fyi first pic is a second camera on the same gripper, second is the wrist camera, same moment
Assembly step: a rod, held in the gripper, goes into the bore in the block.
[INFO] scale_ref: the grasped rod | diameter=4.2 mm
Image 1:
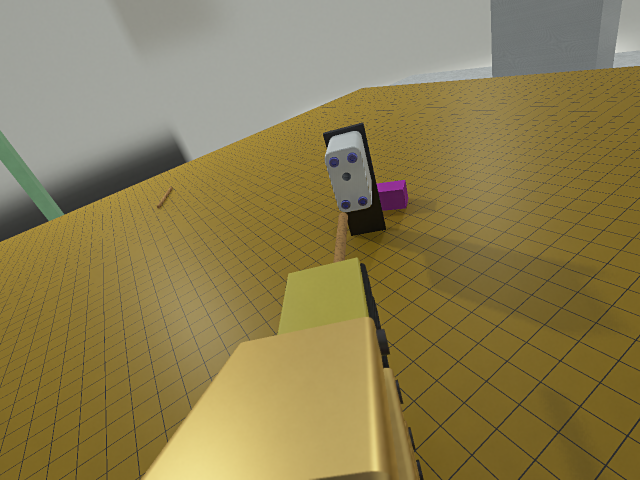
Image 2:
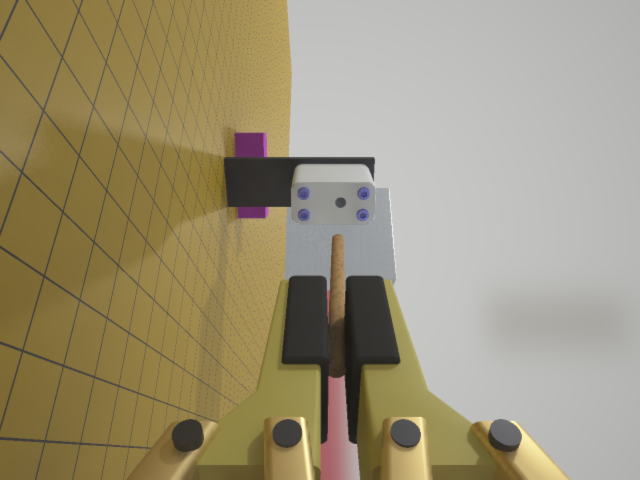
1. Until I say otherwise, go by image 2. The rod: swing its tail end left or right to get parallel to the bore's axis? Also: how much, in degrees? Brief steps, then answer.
Tip at (337, 239)
50 mm back along its center line: (336, 321)
If it were straight, that would be at (345, 321)
The difference has a component of 9.1 px left
At about 4.01 px/mm, that's 9.1 / 4.01 = 2.3 mm
Its tail end leans asin(2.3 / 50) = 3° that way, so its tip points right
So: 3° right
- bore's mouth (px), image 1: (346, 176)
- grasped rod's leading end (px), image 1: (343, 216)
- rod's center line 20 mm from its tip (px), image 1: (340, 242)
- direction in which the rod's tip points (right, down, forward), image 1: [0.10, -0.58, 0.81]
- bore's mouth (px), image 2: (340, 202)
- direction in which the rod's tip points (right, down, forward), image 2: [0.05, -0.41, 0.91]
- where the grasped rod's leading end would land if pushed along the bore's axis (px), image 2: (334, 202)
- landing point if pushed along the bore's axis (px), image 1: (347, 181)
